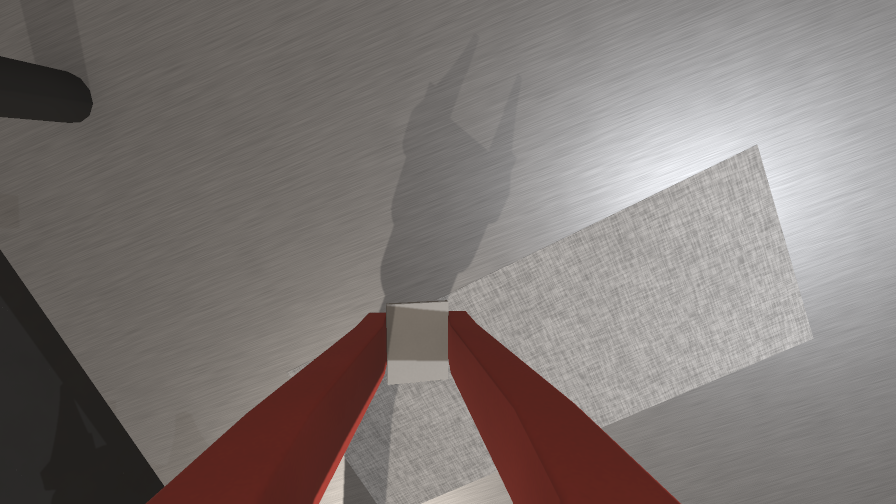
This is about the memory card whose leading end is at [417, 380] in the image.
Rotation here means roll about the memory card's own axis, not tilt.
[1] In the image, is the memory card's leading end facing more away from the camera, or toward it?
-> Away

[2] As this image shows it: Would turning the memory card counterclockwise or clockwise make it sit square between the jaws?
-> Clockwise

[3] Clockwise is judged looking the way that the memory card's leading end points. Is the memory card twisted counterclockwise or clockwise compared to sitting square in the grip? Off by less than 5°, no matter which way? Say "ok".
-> Counterclockwise
